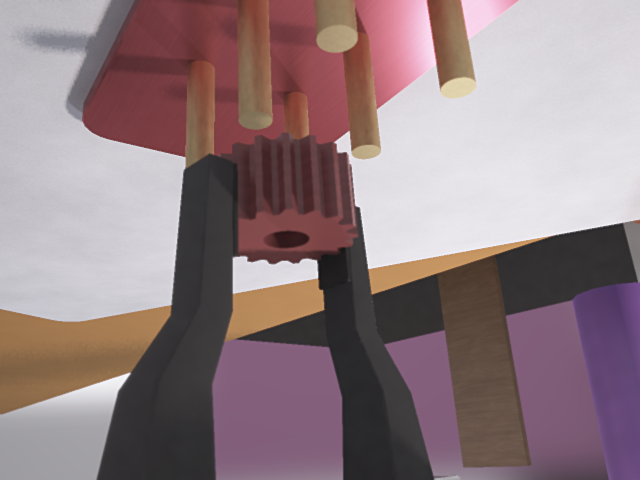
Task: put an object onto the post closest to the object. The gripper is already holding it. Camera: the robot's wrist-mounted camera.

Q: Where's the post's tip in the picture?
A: (255, 120)
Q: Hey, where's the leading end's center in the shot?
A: (283, 169)
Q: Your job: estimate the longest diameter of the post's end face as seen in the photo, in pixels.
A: 34 px
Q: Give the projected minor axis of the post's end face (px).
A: 18 px
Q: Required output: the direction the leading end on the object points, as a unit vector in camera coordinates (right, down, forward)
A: [-0.06, -0.92, 0.38]
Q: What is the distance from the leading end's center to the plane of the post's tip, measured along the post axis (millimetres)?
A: 15.0 mm
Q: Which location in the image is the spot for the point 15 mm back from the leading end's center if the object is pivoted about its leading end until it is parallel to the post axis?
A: (285, 234)
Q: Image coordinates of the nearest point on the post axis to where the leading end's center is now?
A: (257, 178)
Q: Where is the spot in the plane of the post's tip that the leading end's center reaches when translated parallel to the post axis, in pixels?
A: (280, 110)
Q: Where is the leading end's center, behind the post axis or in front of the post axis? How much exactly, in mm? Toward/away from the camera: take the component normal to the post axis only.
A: In front, 4.2 mm
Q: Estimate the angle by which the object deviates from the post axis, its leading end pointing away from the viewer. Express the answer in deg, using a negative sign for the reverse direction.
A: 2
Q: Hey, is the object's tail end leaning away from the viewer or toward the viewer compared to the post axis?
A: Toward
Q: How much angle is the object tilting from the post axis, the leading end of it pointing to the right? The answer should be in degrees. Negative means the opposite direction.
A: 0
